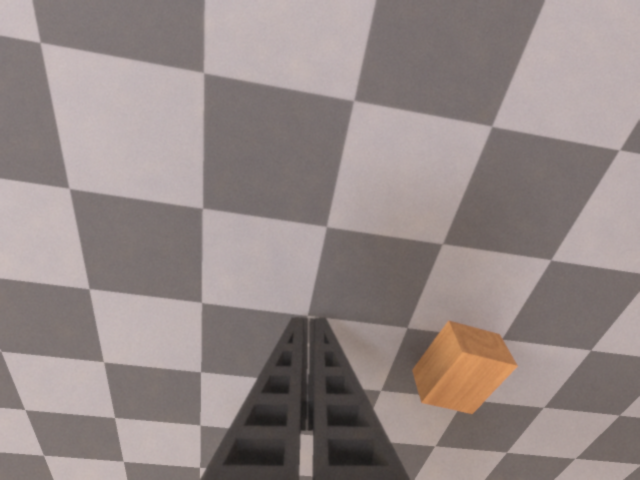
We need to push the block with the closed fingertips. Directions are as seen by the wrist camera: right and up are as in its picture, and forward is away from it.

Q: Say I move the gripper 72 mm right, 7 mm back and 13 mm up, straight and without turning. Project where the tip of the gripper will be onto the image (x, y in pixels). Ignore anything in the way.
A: (522, 298)

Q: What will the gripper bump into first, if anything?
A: Nothing
